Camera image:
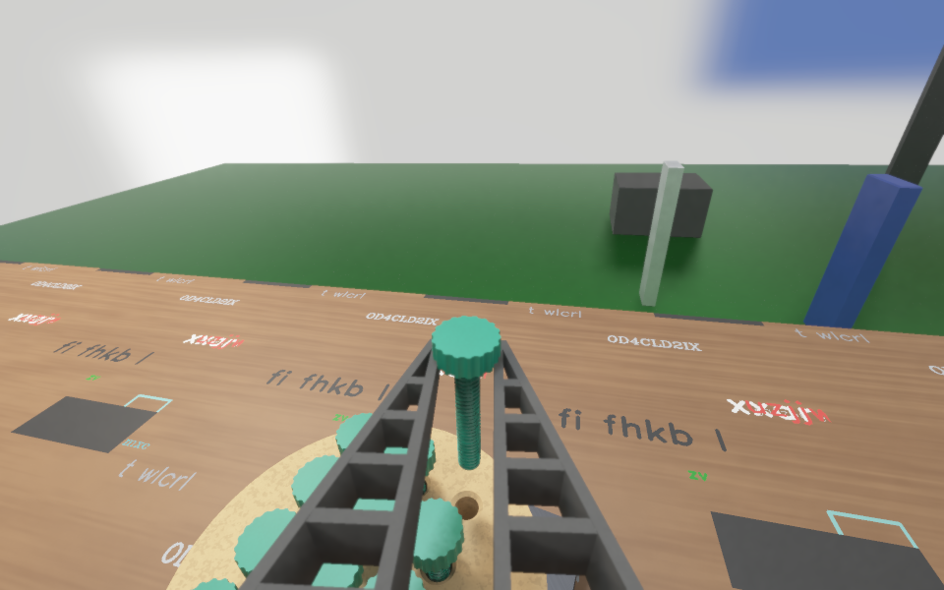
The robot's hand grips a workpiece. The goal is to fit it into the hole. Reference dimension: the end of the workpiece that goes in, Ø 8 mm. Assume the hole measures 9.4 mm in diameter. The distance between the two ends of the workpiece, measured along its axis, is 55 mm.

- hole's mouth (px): (466, 505)
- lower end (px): (469, 461)
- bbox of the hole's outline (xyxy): [454, 494, 478, 517]
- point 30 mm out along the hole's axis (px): (461, 452)
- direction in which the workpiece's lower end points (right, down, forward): [0.01, 0.85, 0.53]
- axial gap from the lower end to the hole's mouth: 25.5 mm
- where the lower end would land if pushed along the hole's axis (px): (472, 505)
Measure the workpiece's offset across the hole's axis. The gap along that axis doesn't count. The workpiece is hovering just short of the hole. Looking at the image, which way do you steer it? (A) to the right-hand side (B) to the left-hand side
B
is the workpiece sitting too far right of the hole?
yes
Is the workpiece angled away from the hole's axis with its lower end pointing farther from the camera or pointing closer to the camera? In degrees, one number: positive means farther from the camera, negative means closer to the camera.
2
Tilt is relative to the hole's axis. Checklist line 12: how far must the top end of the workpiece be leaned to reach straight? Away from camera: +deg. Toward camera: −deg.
2°
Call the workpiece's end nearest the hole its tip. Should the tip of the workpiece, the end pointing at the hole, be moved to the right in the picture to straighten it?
Yes
